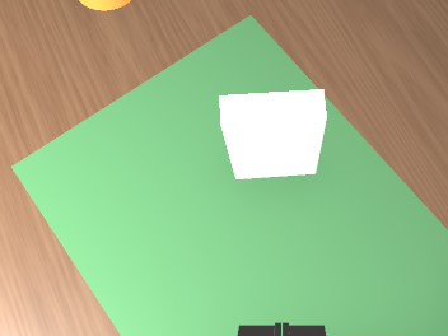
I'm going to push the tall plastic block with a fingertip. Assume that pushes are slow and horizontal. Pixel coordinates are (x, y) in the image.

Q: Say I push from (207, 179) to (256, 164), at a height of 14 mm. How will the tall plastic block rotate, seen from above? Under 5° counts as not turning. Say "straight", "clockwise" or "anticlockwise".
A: straight
